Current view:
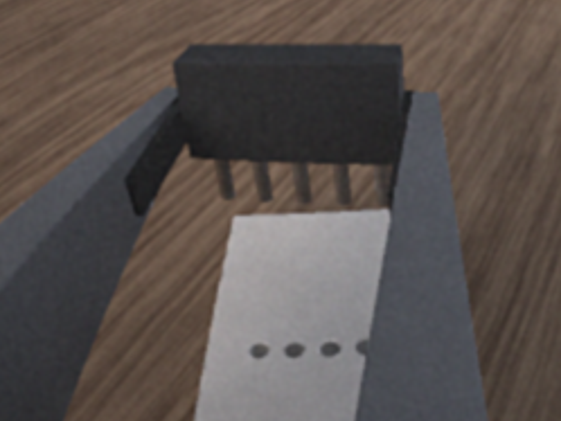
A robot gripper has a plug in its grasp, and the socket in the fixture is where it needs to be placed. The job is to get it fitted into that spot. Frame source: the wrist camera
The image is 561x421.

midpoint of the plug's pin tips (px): (304, 199)
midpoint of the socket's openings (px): (329, 347)
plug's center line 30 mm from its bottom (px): (286, 60)
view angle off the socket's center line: 40°
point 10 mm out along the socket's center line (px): (323, 318)
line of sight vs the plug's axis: 56°
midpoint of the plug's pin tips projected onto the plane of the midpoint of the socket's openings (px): (326, 323)
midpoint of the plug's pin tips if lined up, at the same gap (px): (305, 224)

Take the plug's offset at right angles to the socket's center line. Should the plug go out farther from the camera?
No

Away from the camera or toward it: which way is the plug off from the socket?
away

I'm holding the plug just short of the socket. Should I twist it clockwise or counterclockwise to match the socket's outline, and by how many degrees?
Counterclockwise, 8 degrees.

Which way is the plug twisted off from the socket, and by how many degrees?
Clockwise, 8°

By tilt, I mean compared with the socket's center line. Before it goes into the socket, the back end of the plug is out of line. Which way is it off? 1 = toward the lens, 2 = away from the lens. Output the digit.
2

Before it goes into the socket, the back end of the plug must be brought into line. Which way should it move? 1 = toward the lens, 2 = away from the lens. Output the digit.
1

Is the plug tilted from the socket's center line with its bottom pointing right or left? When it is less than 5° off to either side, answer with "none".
none

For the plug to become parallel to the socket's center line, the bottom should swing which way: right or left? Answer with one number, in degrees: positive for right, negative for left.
1
